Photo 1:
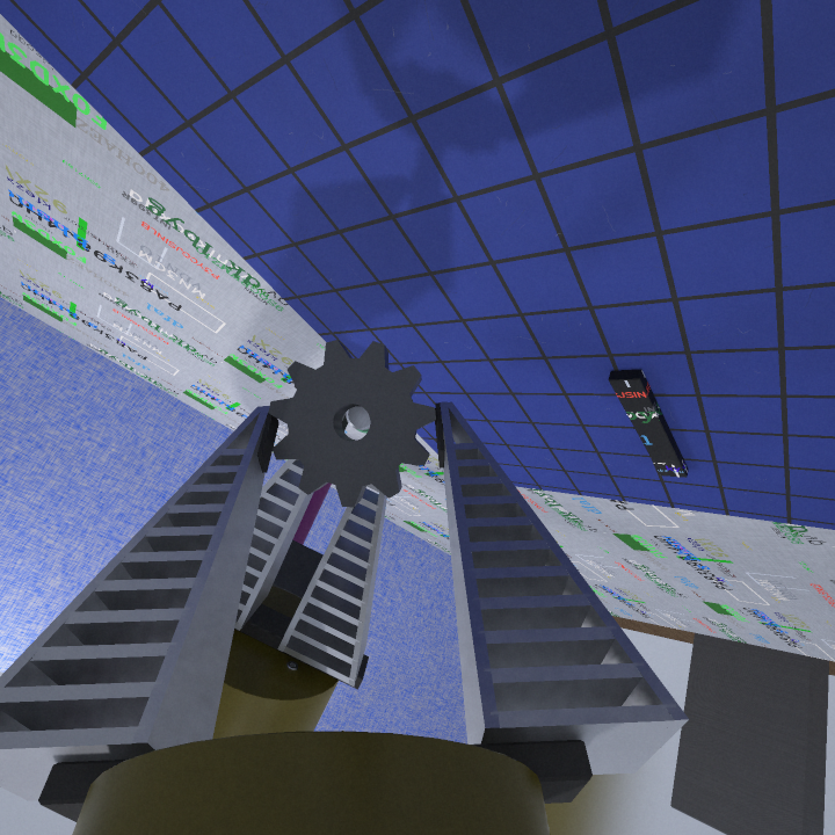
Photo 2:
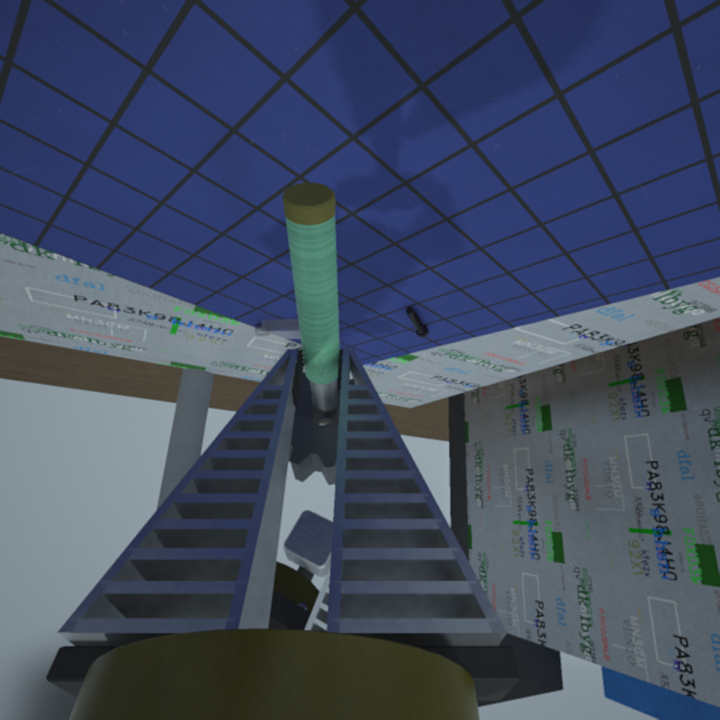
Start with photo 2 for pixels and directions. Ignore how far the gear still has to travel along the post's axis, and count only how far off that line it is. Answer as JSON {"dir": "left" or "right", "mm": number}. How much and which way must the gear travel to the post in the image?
{"dir": "right", "mm": 1.3}
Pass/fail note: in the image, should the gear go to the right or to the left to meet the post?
To the right
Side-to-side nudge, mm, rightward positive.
1.3 mm
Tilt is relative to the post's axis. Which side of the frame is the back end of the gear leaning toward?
Right
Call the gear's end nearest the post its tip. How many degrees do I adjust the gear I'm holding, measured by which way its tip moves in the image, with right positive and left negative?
2°
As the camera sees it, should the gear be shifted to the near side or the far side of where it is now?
the far side
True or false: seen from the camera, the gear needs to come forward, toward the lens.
False
